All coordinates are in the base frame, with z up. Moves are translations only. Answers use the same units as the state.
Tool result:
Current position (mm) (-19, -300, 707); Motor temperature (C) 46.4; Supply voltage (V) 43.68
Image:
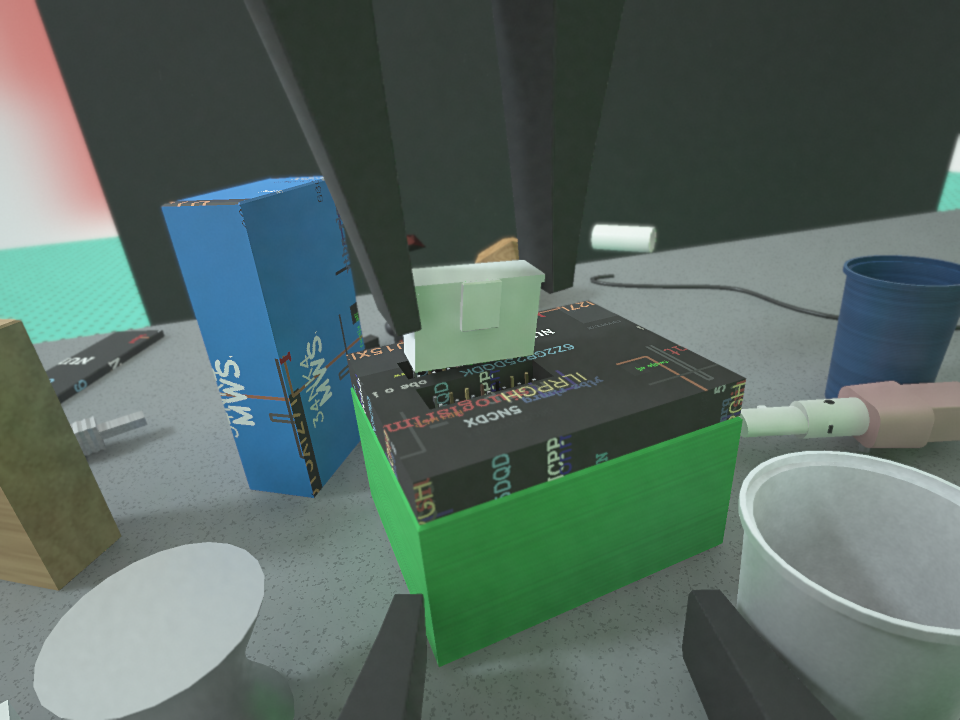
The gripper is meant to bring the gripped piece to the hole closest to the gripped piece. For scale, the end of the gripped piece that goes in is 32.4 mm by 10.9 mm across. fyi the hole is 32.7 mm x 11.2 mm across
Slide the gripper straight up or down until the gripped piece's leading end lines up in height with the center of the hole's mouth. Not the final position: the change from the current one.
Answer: (0, 0, -3)
